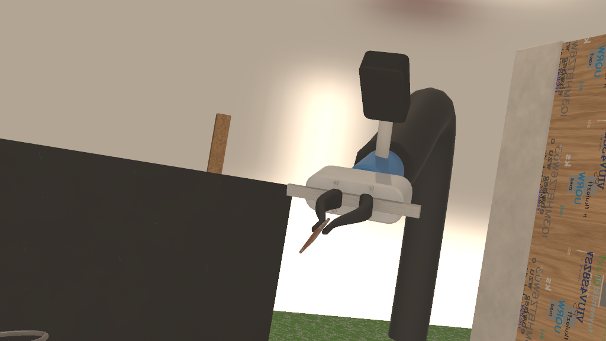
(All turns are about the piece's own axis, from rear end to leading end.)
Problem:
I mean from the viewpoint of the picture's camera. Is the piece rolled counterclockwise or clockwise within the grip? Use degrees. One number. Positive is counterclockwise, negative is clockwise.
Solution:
-30.7
